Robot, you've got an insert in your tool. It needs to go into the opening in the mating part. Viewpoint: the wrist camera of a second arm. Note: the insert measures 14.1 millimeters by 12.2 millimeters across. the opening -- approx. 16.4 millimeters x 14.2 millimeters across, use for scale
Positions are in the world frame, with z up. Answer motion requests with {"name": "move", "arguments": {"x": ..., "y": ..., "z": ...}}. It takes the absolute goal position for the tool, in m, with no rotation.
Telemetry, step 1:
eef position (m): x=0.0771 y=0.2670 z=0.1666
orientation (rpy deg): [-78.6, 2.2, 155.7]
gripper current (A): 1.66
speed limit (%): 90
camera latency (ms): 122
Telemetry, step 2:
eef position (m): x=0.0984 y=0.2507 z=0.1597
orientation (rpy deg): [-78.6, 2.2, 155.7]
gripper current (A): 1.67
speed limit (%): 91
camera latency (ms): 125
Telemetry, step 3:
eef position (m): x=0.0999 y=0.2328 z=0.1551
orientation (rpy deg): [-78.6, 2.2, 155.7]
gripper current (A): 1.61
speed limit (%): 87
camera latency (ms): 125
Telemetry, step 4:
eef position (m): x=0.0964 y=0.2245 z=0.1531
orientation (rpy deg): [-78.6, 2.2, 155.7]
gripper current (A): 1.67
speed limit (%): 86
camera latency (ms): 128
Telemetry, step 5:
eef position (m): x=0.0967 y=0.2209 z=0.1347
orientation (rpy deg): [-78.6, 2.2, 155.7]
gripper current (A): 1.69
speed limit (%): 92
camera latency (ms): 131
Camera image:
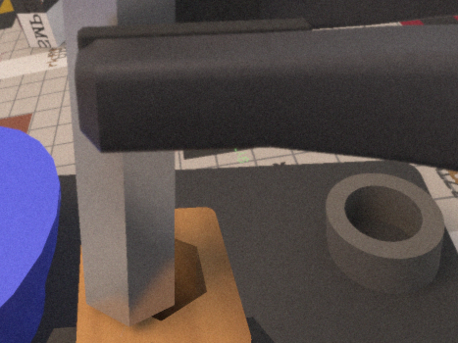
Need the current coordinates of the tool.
x=0.0967 y=0.2209 z=0.1347
